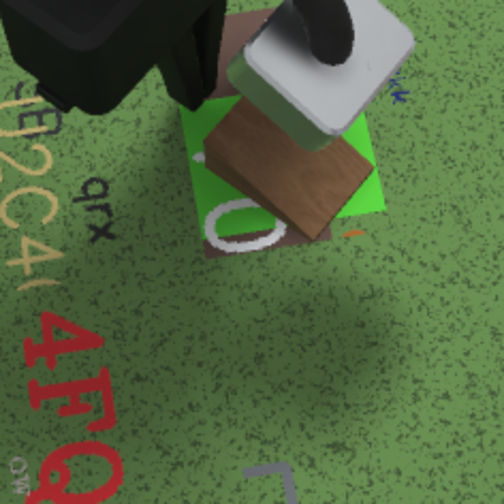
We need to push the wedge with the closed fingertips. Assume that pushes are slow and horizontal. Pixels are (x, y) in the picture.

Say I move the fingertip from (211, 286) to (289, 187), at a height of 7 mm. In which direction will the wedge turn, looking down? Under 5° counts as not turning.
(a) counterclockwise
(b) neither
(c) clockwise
a
